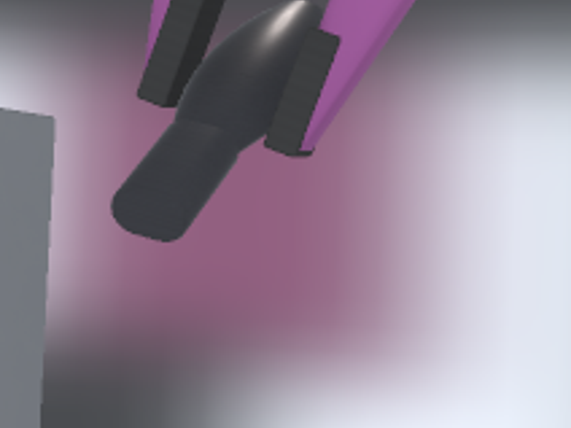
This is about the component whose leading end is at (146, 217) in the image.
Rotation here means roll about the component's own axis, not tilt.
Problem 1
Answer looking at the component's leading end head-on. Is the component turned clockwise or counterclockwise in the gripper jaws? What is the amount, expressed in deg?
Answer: 6 deg counterclockwise

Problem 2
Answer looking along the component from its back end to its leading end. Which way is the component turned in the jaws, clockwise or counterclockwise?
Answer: clockwise

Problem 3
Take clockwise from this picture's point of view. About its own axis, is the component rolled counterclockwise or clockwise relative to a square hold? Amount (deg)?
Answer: 6 deg counterclockwise
